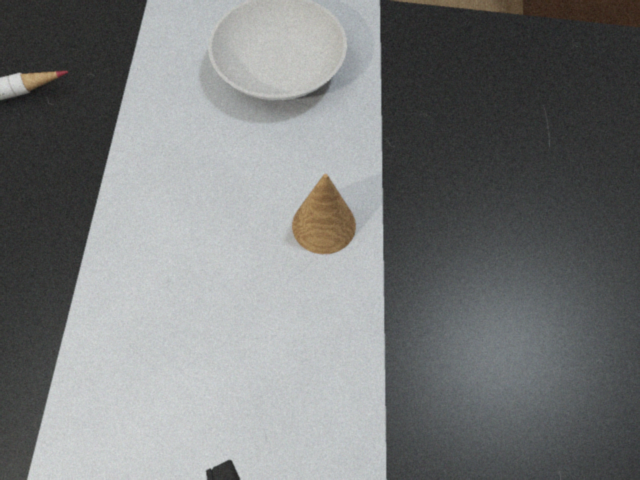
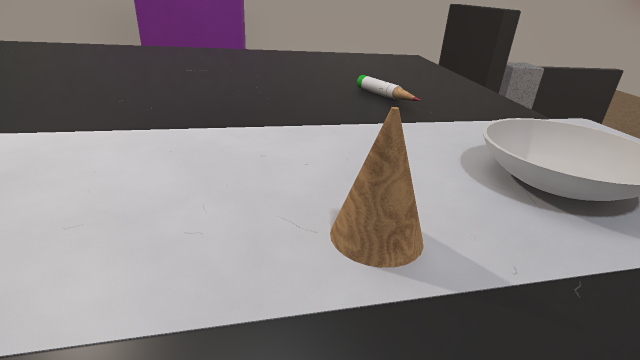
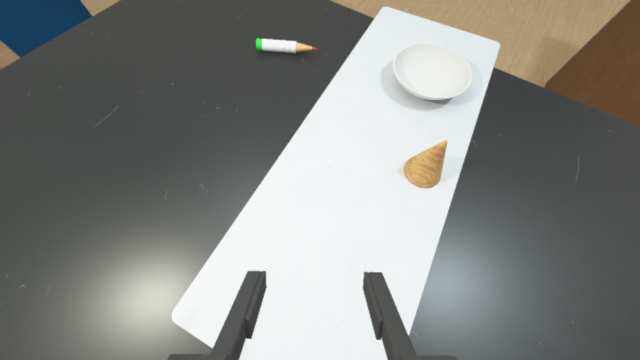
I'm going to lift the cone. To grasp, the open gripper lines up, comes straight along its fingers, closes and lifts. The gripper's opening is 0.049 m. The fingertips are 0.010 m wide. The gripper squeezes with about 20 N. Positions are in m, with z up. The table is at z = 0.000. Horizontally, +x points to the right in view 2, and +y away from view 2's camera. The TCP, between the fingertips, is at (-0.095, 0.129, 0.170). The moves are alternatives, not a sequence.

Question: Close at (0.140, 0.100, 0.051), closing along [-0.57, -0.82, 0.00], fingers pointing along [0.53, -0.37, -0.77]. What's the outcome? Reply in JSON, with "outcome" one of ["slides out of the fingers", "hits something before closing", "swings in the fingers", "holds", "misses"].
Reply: {"outcome": "misses"}

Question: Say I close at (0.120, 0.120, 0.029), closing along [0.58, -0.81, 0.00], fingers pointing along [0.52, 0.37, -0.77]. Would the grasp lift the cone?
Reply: Yes.

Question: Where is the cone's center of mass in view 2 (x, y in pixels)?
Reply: (380, 206)

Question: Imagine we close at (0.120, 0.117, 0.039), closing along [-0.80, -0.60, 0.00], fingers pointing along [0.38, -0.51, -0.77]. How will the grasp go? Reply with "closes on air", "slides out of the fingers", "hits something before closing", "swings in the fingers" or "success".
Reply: success

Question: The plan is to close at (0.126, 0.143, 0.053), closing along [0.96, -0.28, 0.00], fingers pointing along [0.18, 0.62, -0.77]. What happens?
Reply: The fingers miss it, and close on air.

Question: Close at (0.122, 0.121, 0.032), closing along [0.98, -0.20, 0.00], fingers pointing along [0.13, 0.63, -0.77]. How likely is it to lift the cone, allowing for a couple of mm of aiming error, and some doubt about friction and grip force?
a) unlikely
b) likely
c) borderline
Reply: b

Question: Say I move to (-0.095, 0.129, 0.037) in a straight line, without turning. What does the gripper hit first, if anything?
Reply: Nothing

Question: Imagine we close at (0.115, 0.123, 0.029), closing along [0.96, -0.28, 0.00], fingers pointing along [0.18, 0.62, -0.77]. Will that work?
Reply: Yes.

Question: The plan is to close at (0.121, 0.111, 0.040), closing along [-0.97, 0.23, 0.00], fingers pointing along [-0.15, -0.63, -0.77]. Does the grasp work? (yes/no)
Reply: yes

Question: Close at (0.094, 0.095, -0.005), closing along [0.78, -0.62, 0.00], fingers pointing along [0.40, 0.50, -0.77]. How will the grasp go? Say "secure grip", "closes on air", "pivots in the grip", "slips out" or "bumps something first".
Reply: bumps something first

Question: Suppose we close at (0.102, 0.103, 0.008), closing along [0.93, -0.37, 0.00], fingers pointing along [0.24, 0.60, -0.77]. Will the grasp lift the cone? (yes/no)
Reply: no
